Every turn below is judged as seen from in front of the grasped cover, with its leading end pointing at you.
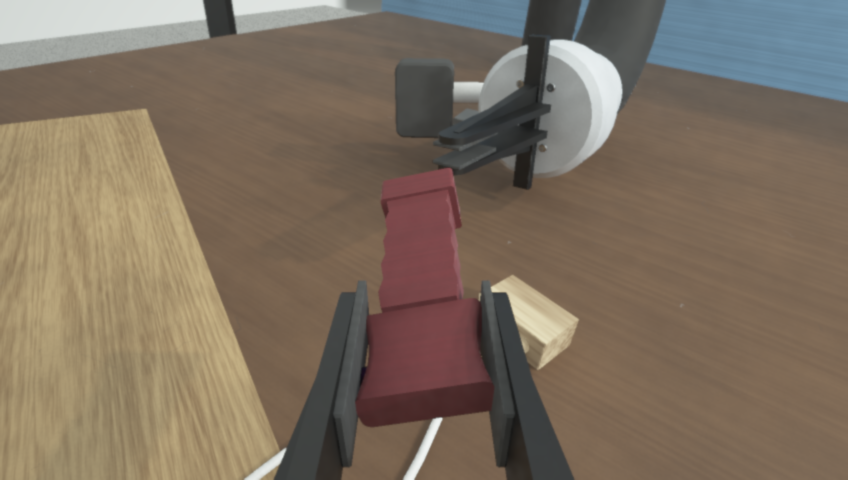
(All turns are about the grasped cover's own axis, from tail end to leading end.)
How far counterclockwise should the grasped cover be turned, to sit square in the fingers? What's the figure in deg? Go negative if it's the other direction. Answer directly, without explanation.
+12
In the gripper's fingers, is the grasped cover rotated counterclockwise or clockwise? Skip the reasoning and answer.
Clockwise
